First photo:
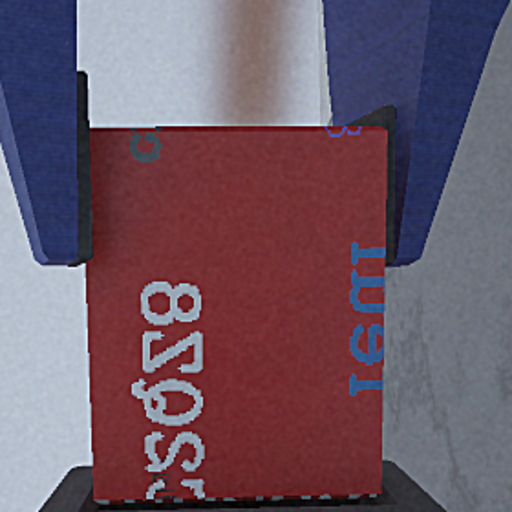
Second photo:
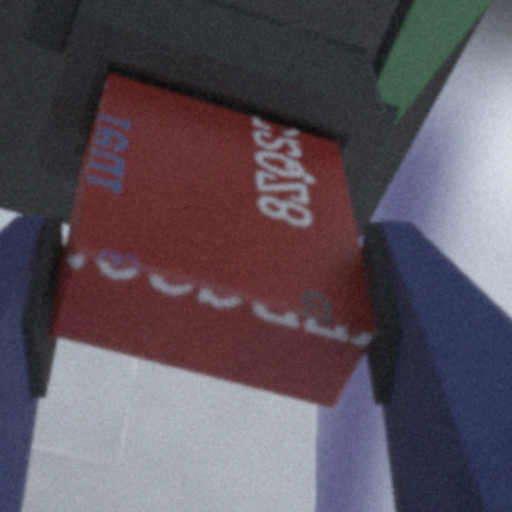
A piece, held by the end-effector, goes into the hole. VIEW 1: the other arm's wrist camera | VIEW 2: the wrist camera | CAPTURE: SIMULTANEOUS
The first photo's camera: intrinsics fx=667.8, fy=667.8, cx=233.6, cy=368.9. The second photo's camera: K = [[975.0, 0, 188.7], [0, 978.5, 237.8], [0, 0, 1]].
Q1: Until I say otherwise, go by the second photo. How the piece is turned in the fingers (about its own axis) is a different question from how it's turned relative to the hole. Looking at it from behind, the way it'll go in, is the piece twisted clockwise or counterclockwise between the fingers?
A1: clockwise
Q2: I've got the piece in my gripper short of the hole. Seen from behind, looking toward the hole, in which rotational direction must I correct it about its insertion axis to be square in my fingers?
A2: Counter-clockwise
